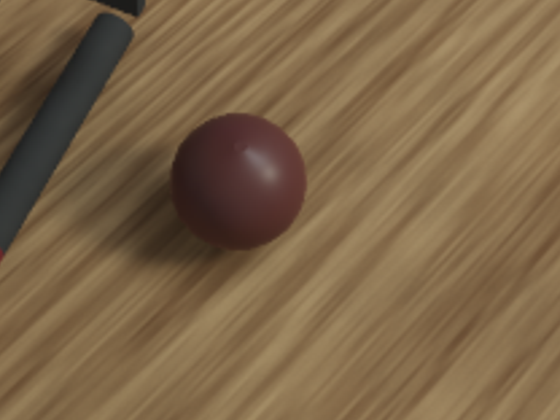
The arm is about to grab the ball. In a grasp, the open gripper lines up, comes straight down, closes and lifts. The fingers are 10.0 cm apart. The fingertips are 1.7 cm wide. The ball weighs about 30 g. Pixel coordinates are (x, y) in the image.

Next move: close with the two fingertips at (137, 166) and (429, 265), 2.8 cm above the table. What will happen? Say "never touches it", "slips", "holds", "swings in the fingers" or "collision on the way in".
holds
